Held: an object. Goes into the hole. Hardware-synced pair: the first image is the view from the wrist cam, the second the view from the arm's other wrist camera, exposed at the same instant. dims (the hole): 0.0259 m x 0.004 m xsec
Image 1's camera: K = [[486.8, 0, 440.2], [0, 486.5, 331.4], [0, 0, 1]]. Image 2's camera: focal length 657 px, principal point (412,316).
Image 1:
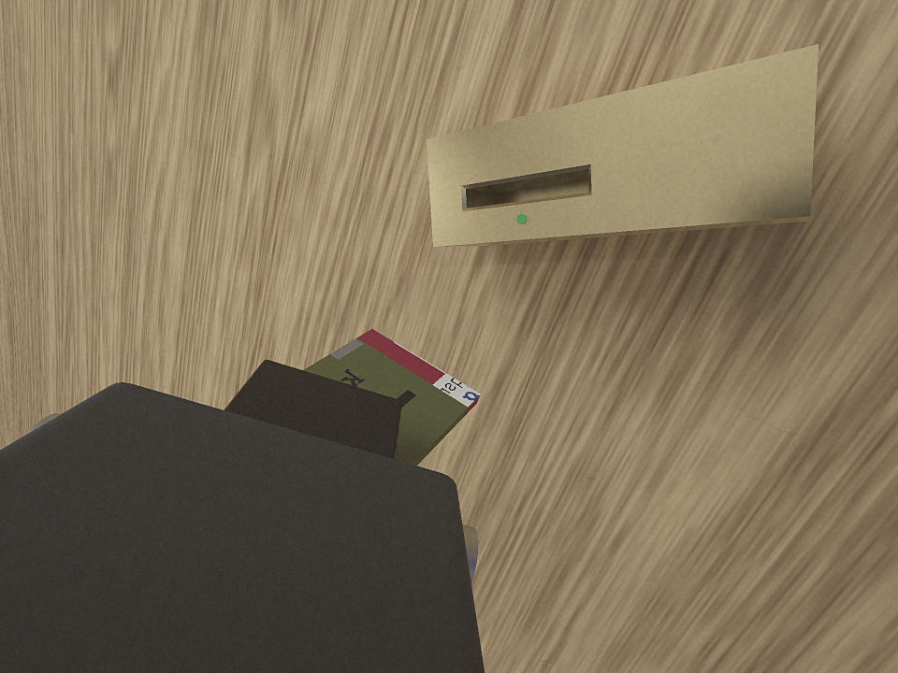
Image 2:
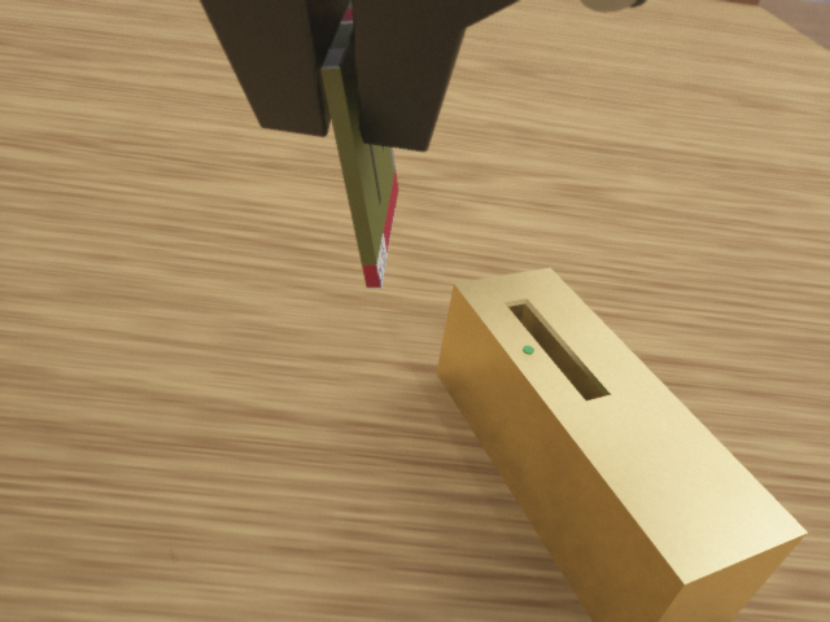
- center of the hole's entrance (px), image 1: (521,190)
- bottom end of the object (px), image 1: (423,363)
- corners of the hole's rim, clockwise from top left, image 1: (463,188), (587,168), (587,191), (464,208)
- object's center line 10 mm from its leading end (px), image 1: (389,390)
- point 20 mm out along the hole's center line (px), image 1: (465,179)
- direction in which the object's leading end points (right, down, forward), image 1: [0.54, -0.39, 0.75]
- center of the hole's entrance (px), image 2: (553,345)
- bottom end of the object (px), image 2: (384,236)
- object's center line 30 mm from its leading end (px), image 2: (350,39)
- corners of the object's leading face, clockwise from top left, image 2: (386,191), (399,191), (381,289), (366,290)
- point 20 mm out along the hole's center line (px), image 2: (585,251)
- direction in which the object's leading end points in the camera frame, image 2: [0.11, 0.71, 0.70]
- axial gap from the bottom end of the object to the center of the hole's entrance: 20.5 mm
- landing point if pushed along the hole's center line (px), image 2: (373,338)
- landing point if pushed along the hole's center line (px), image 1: (481,344)

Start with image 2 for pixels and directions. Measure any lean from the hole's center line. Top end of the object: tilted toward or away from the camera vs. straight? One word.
toward

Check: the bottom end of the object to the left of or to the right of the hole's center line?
left

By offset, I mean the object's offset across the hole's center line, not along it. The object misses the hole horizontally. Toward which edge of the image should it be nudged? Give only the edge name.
right

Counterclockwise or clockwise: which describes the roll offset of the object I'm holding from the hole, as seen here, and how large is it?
Clockwise, 28.5°.

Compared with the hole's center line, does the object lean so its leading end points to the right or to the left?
right

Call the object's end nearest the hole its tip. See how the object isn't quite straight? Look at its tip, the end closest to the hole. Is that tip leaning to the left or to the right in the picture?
Right

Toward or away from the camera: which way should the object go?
Away from the camera

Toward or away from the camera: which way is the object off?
Toward the camera

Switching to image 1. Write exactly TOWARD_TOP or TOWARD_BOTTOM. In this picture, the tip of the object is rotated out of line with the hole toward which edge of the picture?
TOWARD_TOP

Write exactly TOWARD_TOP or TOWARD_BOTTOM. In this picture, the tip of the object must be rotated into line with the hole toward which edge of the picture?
TOWARD_BOTTOM
